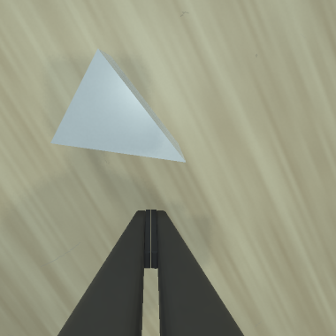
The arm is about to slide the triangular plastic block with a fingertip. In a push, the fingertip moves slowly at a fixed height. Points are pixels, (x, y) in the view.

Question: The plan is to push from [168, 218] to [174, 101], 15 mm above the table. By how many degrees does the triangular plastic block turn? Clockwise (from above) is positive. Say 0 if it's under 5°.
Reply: -50
